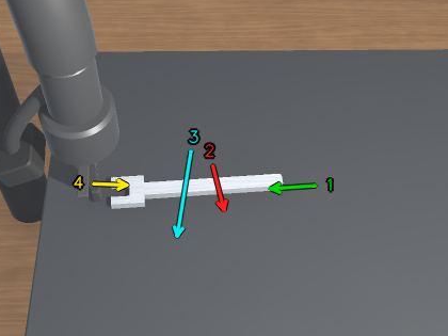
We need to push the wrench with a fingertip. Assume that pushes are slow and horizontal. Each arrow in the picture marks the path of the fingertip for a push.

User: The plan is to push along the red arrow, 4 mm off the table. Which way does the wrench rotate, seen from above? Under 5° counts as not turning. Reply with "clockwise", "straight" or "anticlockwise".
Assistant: clockwise
